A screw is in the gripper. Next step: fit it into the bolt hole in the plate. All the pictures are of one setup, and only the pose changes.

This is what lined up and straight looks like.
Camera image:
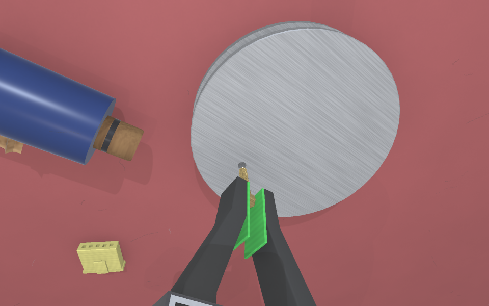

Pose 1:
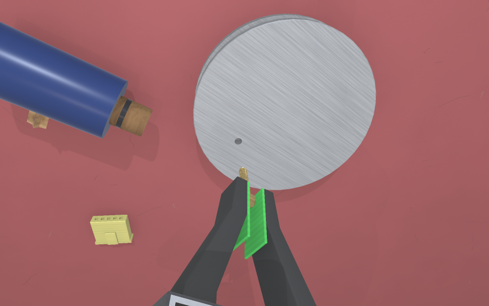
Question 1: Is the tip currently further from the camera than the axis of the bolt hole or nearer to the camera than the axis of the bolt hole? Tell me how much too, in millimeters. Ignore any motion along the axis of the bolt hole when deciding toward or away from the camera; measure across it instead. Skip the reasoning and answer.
0.0 mm

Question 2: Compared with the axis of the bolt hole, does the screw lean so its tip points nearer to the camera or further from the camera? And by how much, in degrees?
0°

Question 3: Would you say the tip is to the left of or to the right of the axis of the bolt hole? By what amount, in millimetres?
0.0 mm

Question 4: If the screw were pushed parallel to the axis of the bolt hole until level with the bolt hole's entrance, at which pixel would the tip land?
(238, 141)

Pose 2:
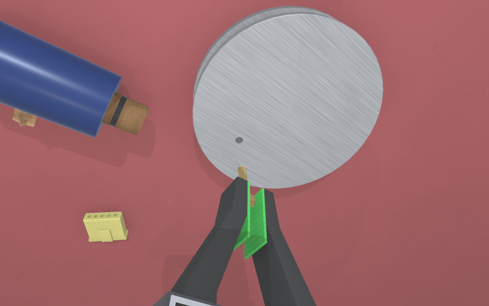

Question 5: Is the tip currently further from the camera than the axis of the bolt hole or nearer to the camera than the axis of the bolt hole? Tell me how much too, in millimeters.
1.2 mm further

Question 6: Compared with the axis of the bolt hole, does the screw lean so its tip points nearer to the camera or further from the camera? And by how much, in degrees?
0°

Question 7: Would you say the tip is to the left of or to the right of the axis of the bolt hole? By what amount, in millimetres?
1.4 mm left

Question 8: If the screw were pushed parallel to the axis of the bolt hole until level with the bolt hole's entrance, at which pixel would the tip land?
(237, 142)

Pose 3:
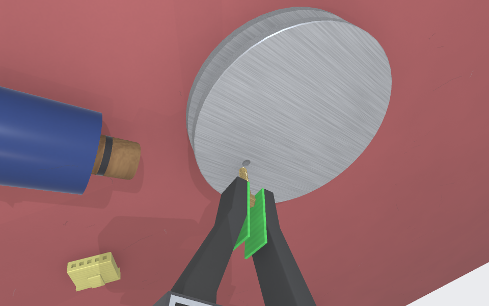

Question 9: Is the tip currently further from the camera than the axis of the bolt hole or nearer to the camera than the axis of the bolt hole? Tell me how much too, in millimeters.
2.2 mm further

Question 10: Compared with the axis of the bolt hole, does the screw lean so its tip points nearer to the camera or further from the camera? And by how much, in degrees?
13° further

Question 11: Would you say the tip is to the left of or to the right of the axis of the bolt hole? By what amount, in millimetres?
3.1 mm left

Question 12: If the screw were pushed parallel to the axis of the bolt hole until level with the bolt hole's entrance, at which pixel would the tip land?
(242, 168)

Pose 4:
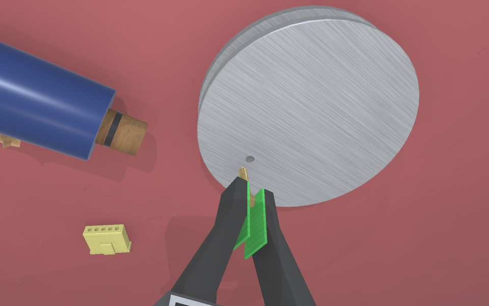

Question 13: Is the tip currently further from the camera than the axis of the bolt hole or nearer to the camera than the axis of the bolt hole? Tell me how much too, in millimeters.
4.8 mm further

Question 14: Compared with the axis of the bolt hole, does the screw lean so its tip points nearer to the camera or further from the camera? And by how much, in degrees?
7° further

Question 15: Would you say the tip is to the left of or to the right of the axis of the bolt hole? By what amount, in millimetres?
4.3 mm left

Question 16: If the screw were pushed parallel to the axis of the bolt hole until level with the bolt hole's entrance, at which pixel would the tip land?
(242, 167)

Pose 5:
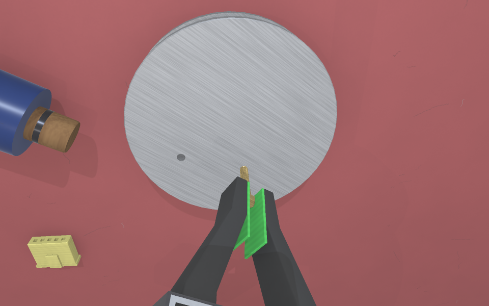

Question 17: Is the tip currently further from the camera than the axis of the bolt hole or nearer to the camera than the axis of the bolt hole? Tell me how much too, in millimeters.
1.3 mm further

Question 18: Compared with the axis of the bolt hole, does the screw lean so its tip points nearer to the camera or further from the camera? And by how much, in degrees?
3° nearer

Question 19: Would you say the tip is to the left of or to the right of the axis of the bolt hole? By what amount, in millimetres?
30.8 mm right

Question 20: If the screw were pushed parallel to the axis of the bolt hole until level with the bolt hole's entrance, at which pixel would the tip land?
(242, 159)

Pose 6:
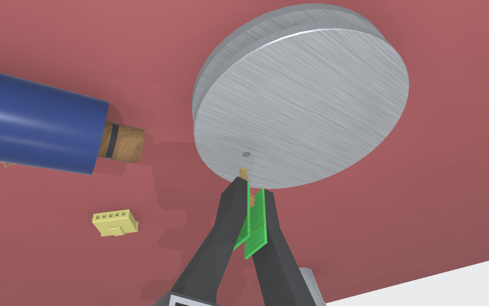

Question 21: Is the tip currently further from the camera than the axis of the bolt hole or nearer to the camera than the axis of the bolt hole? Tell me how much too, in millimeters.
1.0 mm further

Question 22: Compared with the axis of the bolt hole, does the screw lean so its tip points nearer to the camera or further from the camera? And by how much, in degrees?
19° further

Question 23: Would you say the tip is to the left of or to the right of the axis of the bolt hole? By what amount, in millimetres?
3.4 mm left

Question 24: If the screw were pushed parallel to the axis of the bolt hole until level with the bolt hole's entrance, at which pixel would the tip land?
(240, 157)

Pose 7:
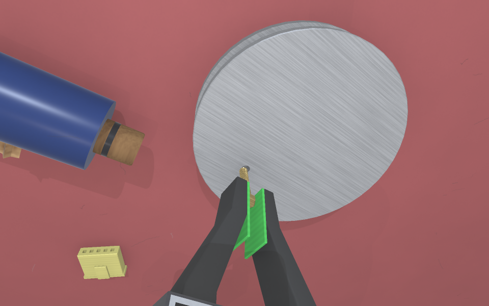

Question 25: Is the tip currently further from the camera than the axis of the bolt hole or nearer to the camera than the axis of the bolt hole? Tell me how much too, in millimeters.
0.5 mm further

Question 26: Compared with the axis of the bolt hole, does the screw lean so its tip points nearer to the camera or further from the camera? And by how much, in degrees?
0°

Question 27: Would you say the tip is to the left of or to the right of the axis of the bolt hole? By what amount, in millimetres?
1.2 mm left

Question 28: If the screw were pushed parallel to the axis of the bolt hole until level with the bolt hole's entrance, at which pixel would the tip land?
(243, 170)
